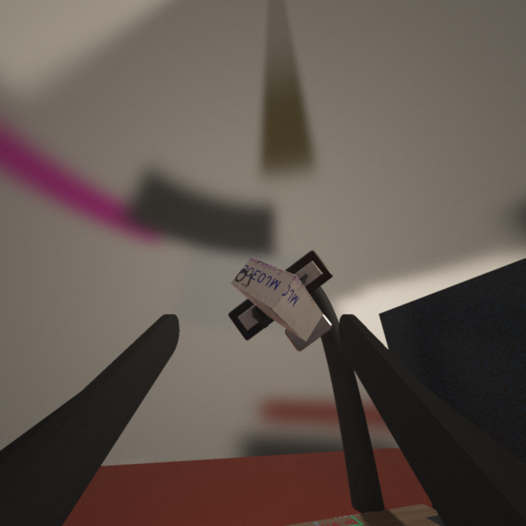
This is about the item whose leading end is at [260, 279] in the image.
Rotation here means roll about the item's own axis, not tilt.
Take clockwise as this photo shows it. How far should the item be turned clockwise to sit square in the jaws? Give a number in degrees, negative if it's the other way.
22
